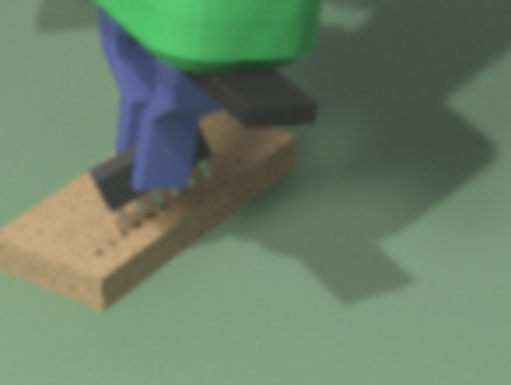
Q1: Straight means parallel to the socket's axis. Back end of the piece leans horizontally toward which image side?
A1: Left
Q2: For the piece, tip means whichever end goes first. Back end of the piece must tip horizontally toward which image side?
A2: Right
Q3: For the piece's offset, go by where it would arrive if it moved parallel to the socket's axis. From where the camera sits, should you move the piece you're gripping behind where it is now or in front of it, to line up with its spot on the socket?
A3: In front
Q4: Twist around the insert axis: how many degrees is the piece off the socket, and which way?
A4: 27°, clockwise
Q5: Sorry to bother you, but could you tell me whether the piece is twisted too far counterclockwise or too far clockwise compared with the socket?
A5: Clockwise
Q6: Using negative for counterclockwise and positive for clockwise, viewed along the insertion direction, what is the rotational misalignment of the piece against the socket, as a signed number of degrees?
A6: +27°
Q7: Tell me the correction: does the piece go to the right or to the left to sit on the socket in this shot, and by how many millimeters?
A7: To the left, 10.4 millimeters
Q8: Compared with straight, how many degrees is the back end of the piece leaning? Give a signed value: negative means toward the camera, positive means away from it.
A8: -10°
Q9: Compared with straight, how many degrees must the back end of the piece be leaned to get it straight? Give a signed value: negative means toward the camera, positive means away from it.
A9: +10°
